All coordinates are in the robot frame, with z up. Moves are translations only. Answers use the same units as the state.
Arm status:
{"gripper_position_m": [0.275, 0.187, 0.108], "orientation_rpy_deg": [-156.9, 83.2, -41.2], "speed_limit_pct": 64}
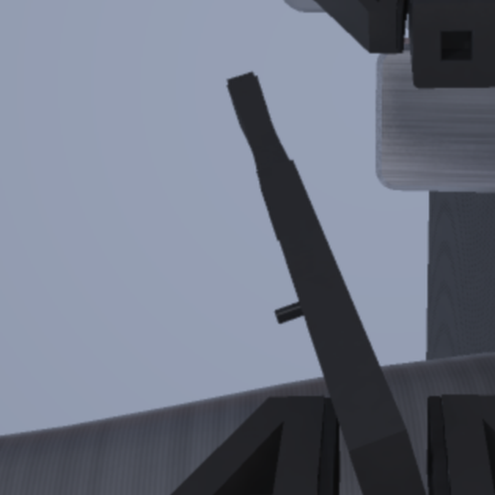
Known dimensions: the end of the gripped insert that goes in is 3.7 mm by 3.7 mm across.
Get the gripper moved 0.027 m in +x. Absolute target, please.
[0.302, 0.187, 0.108]
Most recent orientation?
[-156.9, 83.2, -41.2]
